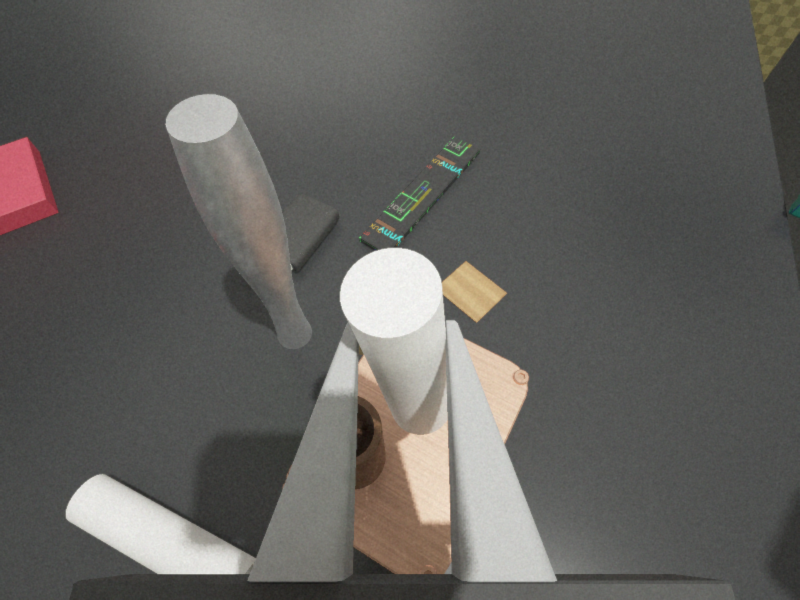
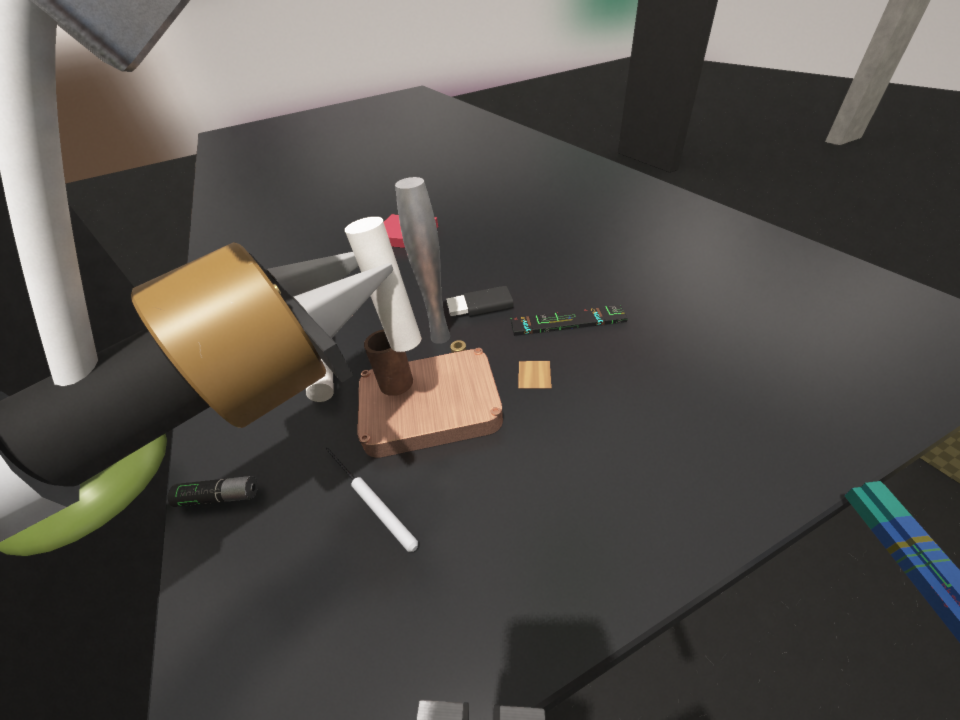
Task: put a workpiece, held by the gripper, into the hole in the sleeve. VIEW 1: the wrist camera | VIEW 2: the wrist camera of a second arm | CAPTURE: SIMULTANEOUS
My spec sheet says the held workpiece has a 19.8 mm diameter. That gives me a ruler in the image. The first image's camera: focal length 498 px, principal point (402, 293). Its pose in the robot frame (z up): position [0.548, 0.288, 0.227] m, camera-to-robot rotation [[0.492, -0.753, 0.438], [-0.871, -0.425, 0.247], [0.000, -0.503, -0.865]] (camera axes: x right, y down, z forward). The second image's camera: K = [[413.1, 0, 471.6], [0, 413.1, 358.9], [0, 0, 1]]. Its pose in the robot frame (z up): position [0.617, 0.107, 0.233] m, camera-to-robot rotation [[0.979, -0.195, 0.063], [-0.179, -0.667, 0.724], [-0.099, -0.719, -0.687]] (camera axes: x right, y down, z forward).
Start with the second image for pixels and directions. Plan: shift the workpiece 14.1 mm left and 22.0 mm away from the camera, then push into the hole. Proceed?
No. Swing the workpiece's top 3° right and 6° toward the camera, pivoting on its lower end. Then make that move, and slide it straight in.
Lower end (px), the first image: (421, 404)
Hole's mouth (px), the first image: (344, 429)
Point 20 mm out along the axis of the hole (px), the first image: (338, 412)
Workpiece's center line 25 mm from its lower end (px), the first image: (414, 378)
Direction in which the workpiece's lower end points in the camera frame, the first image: [0.11, 0.48, 0.87]
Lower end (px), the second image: (405, 341)
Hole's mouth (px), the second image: (382, 340)
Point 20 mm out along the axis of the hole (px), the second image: (374, 317)
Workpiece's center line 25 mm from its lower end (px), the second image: (393, 307)
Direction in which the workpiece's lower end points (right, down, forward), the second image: [0.18, 0.76, 0.62]
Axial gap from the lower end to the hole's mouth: 11.6 mm
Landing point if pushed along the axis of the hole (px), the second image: (409, 355)
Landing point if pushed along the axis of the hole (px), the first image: (419, 414)
